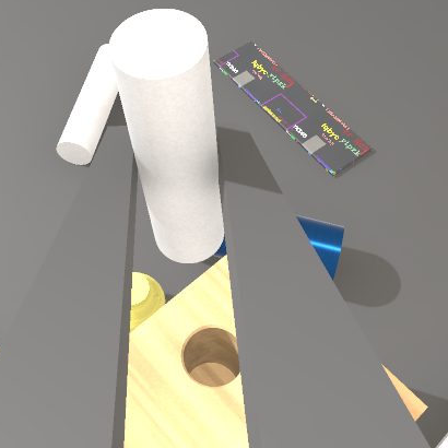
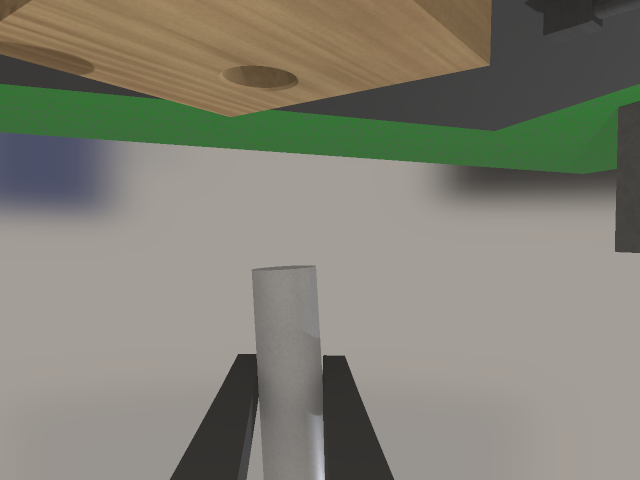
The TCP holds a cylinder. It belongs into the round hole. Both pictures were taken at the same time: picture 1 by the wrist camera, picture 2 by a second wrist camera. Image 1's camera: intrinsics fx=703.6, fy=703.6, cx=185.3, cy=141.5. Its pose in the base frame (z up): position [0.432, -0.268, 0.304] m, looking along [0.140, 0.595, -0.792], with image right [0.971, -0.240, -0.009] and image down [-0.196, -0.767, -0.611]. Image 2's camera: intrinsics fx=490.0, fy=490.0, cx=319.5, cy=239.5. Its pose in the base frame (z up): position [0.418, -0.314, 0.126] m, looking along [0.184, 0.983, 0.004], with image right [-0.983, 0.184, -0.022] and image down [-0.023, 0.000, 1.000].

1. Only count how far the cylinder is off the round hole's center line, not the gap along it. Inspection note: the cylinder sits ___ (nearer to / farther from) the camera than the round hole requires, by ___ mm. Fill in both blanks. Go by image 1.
Farther from, 15.3 mm
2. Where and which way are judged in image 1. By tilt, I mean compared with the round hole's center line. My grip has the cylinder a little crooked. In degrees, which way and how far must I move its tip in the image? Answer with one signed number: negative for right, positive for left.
5°
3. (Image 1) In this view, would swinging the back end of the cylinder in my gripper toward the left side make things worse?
Yes
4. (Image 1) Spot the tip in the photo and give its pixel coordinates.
x=189, y=232
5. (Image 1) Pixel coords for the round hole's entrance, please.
x=213, y=355
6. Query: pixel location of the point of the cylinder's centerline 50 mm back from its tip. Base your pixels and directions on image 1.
x=170, y=117
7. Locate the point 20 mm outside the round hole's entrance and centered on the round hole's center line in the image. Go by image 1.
x=215, y=330
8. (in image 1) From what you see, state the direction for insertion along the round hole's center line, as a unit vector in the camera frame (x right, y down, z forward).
[0.01, 0.61, 0.79]
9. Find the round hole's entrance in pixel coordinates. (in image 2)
x=259, y=79
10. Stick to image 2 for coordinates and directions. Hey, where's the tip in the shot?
x=283, y=267
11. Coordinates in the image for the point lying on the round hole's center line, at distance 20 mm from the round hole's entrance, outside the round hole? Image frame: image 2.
x=257, y=154
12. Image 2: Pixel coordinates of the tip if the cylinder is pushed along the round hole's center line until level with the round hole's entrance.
x=287, y=97
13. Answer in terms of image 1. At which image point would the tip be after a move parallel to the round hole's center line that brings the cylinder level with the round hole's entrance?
x=190, y=310
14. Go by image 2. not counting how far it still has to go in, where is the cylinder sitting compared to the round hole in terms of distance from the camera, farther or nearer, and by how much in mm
farther, 15.2 mm
